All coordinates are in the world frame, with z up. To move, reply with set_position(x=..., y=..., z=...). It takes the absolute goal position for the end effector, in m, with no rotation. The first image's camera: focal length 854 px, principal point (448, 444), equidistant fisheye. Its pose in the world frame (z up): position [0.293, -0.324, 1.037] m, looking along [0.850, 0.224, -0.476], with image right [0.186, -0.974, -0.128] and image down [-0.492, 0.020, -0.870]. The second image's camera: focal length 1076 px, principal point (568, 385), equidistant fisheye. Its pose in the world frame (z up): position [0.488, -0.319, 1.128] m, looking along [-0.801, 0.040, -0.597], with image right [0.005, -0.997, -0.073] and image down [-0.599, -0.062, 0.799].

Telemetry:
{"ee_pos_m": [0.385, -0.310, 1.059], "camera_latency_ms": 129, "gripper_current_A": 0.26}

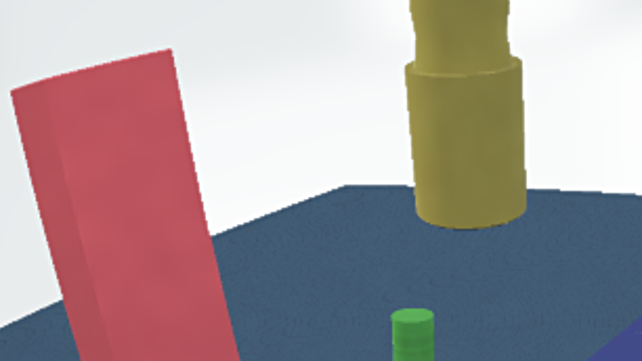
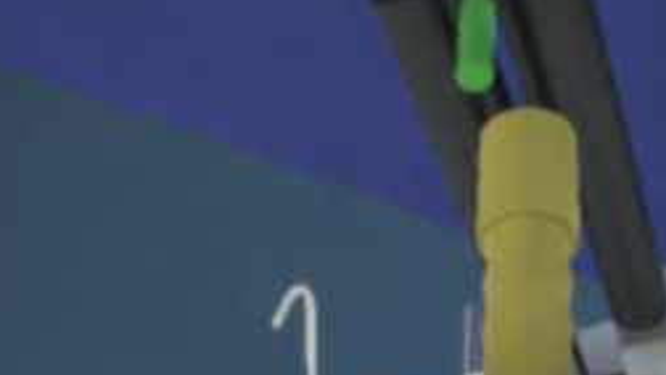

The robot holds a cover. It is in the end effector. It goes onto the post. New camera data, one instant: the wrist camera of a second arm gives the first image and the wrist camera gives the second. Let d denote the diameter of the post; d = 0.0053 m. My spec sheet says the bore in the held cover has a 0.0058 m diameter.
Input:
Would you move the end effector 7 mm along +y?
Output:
set_position(x=0.385, y=-0.303, z=1.059)

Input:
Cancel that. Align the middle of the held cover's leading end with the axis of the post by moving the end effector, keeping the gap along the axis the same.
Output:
set_position(x=0.386, y=-0.302, z=1.060)
